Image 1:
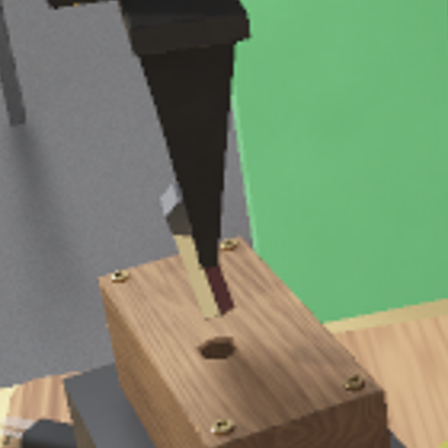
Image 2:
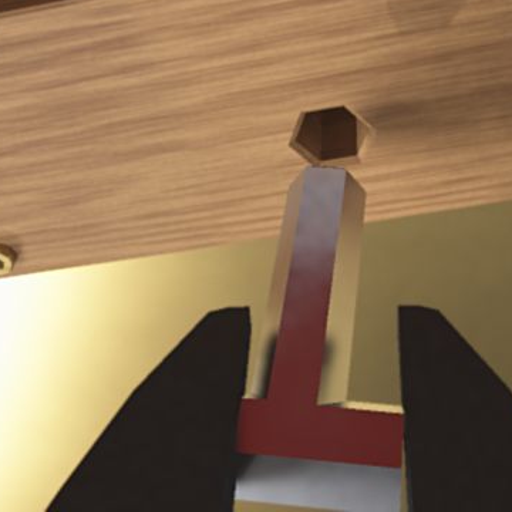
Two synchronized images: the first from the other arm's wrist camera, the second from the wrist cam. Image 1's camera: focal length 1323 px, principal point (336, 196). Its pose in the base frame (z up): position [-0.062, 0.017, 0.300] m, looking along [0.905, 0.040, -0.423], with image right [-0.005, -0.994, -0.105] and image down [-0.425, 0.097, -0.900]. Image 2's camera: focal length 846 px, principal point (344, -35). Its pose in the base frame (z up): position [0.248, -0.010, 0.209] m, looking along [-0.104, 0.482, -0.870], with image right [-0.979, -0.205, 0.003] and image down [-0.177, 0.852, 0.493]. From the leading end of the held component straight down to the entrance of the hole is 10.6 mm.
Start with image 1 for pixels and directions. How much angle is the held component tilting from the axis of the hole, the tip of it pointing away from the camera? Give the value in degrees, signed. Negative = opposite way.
-6
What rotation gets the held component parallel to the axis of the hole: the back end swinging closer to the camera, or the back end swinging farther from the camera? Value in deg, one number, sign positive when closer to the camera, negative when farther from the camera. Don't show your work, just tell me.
+6
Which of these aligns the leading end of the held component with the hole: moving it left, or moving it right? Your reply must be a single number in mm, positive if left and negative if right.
+1.7
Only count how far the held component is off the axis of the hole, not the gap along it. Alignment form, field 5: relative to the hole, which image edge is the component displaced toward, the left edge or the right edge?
Right edge
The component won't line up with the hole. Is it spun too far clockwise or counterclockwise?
It's spun 11° too far clockwise.
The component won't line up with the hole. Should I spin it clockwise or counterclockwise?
Spin it 11° counterclockwise.
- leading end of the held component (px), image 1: (219, 311)
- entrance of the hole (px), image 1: (218, 348)
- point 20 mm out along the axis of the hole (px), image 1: (207, 281)
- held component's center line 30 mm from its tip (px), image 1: (181, 208)
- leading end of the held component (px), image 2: (328, 185)
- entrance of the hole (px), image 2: (331, 138)
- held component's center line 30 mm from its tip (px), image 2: (291, 442)
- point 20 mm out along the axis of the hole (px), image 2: (330, 254)
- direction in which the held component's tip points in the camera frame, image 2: [0.10, -0.63, 0.77]
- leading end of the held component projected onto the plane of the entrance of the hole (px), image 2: (329, 128)
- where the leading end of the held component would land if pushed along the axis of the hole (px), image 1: (224, 346)
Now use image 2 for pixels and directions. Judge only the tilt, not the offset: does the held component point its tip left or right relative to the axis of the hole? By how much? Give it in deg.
right, 6 degrees
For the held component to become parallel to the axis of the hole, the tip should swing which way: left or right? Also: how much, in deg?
left, 6 degrees
